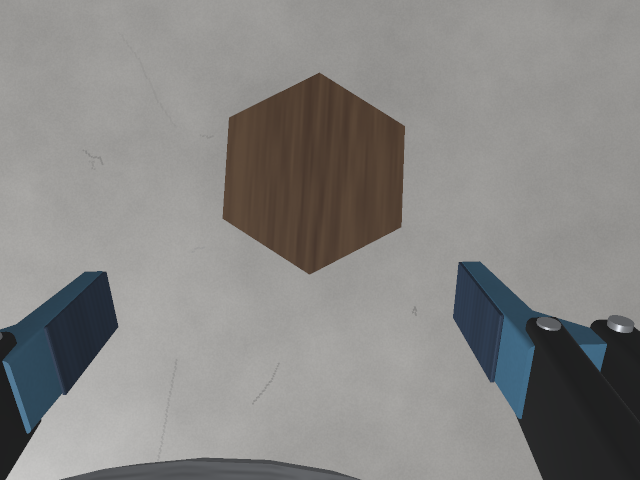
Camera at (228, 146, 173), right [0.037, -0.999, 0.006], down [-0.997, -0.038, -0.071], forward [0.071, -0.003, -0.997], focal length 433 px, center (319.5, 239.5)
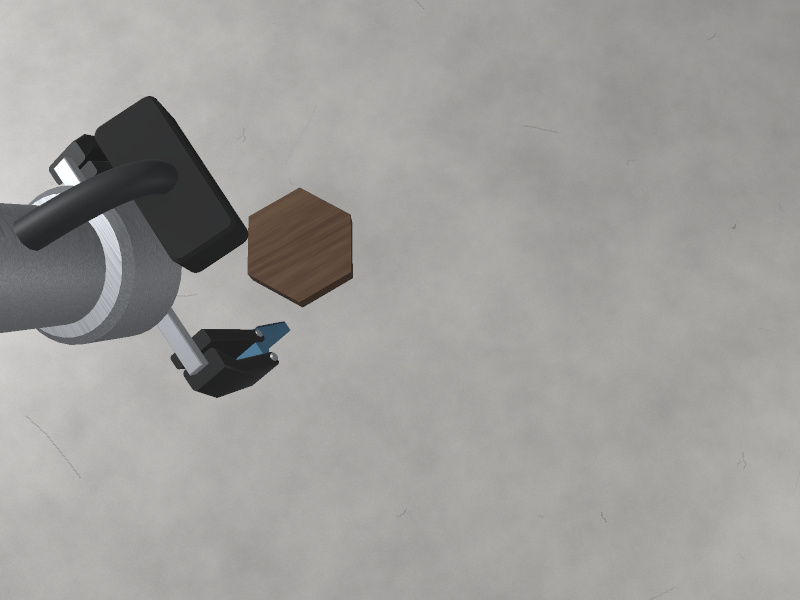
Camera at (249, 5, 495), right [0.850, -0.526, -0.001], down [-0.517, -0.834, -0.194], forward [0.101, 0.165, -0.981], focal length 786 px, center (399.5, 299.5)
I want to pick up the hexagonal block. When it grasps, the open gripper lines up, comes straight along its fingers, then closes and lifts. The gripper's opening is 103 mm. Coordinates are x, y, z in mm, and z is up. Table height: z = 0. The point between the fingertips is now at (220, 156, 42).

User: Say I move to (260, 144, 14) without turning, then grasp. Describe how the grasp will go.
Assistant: It's held firmly, and lifts cleanly.
